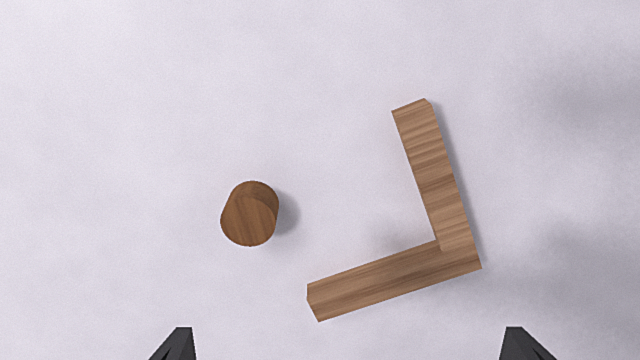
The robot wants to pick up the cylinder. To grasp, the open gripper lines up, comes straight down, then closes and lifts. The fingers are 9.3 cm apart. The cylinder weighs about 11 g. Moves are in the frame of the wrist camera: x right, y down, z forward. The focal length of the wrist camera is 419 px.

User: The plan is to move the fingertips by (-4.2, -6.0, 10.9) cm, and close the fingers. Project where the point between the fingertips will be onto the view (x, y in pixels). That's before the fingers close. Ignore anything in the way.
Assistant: (260, 163)

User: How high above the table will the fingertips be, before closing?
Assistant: 1.2 cm

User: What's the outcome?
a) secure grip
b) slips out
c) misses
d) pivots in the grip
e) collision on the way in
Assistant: c
